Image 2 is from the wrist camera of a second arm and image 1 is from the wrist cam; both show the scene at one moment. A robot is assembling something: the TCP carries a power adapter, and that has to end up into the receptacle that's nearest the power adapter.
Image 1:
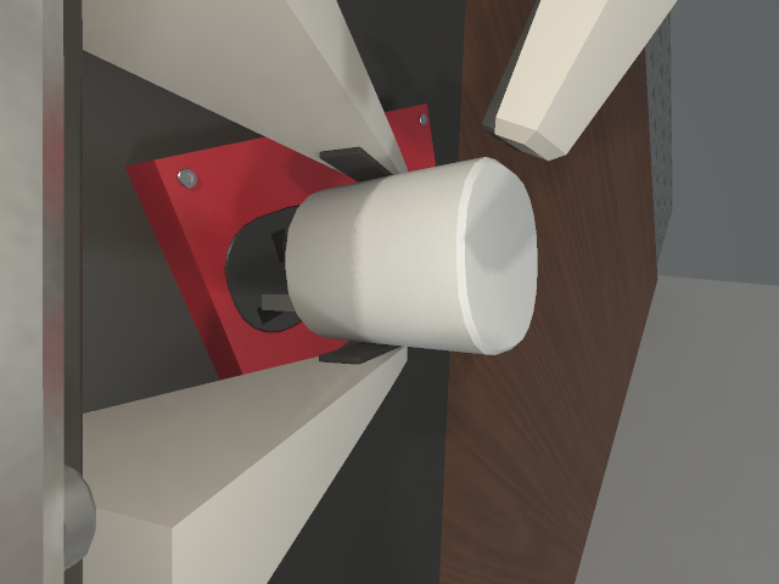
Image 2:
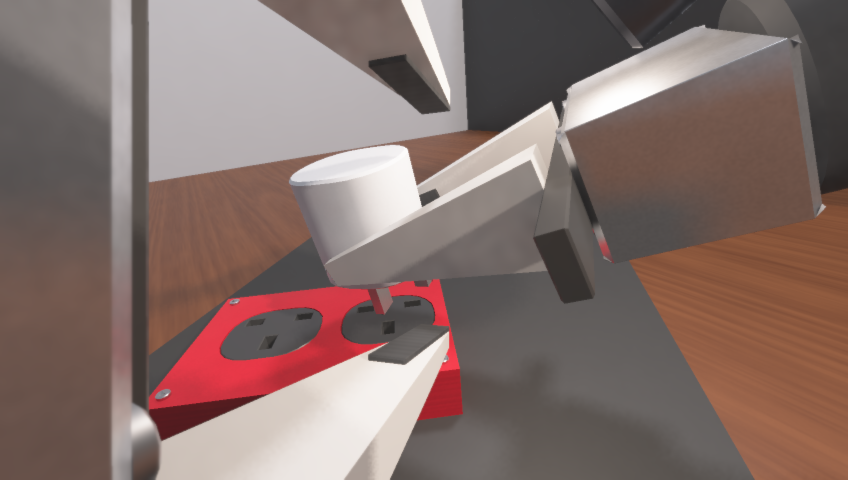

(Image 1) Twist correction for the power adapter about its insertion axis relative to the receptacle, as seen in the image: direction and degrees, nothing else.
counterclockwise 25°

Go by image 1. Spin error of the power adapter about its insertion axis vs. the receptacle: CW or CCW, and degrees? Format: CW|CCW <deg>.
CW 25

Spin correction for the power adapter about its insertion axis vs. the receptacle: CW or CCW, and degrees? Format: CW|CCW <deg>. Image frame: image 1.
CCW 25

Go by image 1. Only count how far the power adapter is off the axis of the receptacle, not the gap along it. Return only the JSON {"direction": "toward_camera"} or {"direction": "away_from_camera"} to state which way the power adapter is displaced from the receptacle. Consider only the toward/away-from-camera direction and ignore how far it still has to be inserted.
{"direction": "toward_camera"}

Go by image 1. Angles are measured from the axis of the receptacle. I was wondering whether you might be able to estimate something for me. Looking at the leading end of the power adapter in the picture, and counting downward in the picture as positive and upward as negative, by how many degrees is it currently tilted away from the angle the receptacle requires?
+8°

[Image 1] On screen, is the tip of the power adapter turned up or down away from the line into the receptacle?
down

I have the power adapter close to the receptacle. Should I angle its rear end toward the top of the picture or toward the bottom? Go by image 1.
Bottom

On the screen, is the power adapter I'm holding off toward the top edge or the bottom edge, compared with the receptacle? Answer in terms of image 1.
top

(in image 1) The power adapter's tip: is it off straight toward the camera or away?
Toward, by 5°.

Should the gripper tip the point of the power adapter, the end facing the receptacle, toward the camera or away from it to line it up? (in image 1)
Away from it

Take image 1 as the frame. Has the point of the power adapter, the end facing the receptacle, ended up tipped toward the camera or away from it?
Toward the camera
